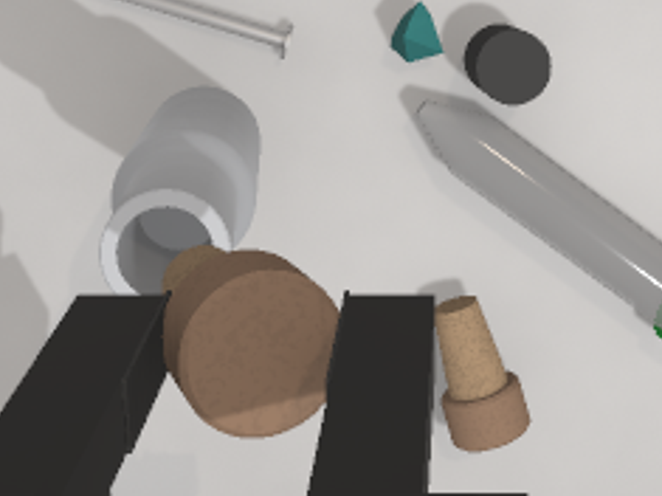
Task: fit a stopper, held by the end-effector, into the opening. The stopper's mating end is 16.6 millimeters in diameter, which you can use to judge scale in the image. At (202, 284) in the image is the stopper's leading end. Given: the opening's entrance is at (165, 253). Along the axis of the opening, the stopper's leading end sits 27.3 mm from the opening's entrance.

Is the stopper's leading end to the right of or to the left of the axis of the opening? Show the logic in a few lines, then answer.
Leading end at (202, 284), opening at (165, 253)
Gap along the axis ≈ 27.3 mm
Pushed straight in, it lands at (210, 245)
Its miss has a component of 45.3 px to the right
Scale that way ≈ 5.62 px/mm
Offset = 45.3 / 5.62 = 8.1 mm
So: right
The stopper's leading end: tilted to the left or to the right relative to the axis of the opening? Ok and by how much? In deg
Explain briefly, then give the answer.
Leading end at (202, 284)
30 mm back along its center line: (248, 336)
If it were straight, that would be at (190, 341)
The difference has a component of 58.4 px to the right
At about 7.27 px/mm, that's 58.4 / 7.27 = 8.0 mm
Its rear end leans asin(8.0 / 30) = 15° that way, so its leading end points to the left
So: 15 degrees left
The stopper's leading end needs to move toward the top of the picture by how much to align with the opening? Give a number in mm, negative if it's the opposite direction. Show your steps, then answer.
Leading end at (202, 284), opening at (165, 253)
Gap along the axis ≈ 27.3 mm
Pushed straight in, it lands at (210, 245)
Its miss has a component of 6.7 px toward the top of the picture
Scale that way ≈ 5.4 px/mm
Offset = 6.7 / 5.4 = 1.2 mm
So: -1.2
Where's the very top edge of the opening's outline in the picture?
(164, 206)
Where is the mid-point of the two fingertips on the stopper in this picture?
(259, 322)
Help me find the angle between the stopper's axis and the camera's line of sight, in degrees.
19
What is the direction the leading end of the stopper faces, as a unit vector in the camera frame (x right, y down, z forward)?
[-0.41, -0.09, 0.91]
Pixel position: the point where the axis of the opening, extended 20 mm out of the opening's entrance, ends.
(155, 282)
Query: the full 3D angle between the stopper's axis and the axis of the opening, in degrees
16
